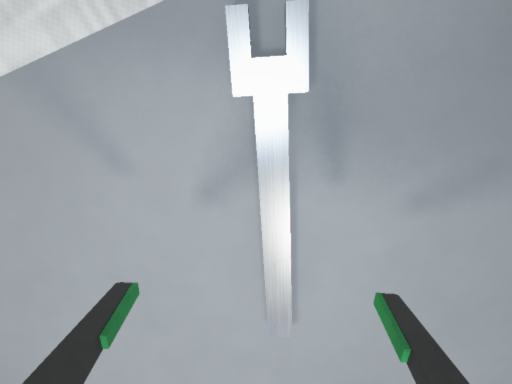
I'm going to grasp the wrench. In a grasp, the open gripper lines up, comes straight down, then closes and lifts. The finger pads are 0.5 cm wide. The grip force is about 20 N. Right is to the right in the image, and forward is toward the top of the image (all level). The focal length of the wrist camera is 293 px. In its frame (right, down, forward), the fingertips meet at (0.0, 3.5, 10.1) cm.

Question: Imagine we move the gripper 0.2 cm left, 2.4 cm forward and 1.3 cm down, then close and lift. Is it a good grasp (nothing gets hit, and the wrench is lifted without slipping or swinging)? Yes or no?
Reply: No

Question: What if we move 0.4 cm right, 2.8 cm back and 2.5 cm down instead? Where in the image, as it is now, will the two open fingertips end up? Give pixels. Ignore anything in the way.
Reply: (178, 299) and (354, 306)

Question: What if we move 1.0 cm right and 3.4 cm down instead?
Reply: (190, 235) and (369, 243)

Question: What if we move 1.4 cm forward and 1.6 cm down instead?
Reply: (150, 229) and (364, 238)

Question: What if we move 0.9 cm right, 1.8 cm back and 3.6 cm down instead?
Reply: (192, 267) and (360, 274)
